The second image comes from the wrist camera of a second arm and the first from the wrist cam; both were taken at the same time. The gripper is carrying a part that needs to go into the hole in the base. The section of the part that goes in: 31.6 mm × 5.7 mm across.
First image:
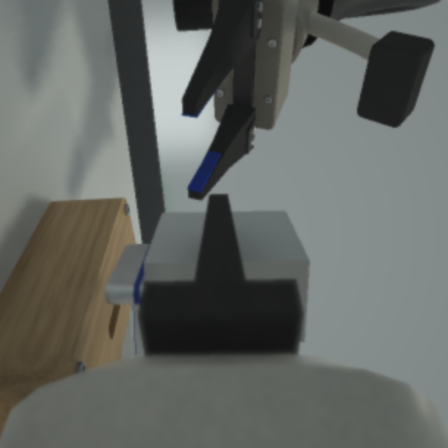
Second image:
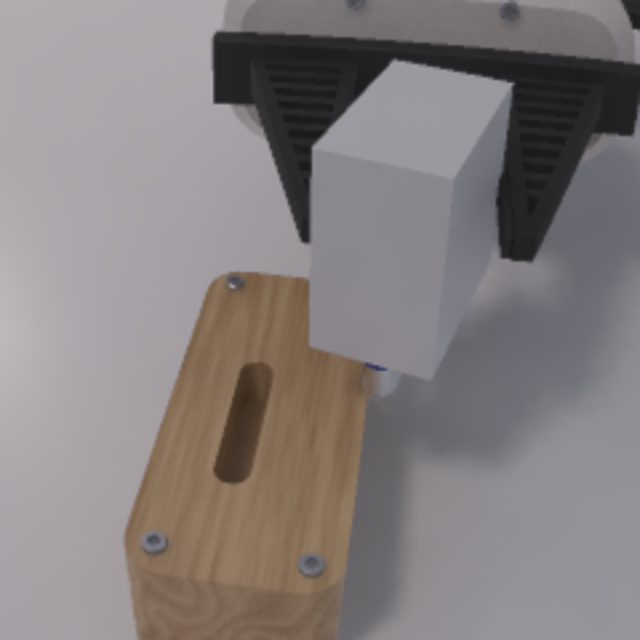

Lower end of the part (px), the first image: [117, 271]
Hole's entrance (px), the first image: [118, 299]
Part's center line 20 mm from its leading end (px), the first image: [189, 270]
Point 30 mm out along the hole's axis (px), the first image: [205, 296]
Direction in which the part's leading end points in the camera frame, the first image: [-1.00, 0.02, 0.02]
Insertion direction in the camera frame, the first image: [-1.00, 0.05, 0.04]
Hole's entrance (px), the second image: [245, 419]
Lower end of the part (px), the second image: [401, 348]
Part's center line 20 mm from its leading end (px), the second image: [408, 260]
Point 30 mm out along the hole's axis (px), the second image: [247, 286]
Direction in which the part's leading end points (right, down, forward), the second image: [-0.01, 0.79, 0.61]
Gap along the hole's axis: 7.8 mm
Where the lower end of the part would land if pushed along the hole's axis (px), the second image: [396, 378]
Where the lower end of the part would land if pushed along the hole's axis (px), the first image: [90, 272]

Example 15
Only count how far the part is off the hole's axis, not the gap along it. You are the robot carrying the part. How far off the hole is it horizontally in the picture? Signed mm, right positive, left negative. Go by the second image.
+27.8 mm

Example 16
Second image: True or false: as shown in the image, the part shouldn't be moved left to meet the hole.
False

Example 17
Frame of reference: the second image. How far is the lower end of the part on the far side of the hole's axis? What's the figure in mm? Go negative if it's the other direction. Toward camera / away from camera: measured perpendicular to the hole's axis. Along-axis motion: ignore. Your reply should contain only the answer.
14.7

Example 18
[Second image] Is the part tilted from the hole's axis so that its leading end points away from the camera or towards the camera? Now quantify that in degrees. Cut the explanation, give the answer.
0 degrees

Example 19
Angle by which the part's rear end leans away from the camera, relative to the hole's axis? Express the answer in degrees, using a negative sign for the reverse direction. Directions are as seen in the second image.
0

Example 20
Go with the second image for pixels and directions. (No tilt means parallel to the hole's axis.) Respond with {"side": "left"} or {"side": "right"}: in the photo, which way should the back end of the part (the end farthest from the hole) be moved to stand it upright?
{"side": "right"}

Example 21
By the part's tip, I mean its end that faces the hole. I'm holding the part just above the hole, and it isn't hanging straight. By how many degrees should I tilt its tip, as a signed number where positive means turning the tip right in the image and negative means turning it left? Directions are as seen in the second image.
-2°

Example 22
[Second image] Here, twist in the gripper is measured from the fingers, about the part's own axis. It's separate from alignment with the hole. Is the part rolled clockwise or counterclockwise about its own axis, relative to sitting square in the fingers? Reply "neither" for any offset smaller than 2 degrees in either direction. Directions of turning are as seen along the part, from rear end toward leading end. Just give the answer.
Clockwise

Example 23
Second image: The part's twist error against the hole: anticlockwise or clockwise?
The twist error is clockwise.
